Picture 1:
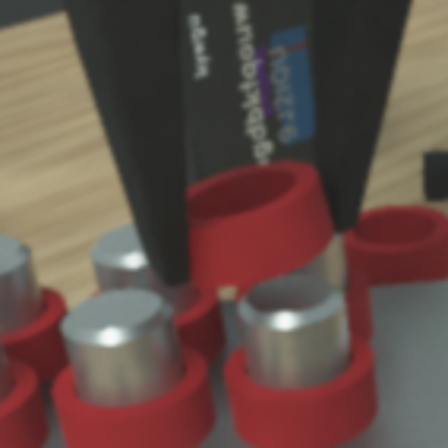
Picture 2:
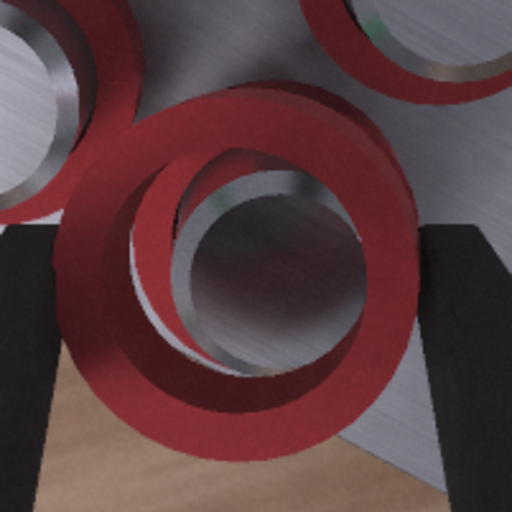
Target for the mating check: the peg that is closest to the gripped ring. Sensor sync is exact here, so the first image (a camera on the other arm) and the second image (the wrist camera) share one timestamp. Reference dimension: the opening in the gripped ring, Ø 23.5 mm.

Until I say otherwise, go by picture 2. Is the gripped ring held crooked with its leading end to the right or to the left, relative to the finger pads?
Right

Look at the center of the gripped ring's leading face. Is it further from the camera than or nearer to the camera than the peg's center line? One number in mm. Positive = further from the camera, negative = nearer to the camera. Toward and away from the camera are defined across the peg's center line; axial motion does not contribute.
-5

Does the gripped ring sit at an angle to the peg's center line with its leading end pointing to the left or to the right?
Right

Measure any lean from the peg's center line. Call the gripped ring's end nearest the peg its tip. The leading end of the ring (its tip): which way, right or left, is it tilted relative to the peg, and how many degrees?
Right, 6.8°

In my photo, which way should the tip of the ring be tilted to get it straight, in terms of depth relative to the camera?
Toward the camera

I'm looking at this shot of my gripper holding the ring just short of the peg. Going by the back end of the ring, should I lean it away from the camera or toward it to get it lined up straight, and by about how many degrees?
Away from the camera, 6.2°
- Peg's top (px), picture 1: (289,293)
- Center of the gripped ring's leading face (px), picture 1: (259,251)
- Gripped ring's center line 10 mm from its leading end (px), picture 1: (245,208)
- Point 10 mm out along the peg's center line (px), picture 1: (283,250)
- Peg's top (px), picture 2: (279,282)
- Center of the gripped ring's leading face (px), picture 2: (250,256)
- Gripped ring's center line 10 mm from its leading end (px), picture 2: (237,275)
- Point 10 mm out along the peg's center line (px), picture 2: (282,311)
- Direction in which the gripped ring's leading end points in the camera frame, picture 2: [0.12, -0.10, 0.99]
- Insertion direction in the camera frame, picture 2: [0.00, -0.20, 0.98]
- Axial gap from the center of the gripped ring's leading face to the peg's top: 9 mm
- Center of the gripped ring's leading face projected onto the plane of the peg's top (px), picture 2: (250,232)
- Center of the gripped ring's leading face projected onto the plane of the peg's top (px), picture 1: (265,289)
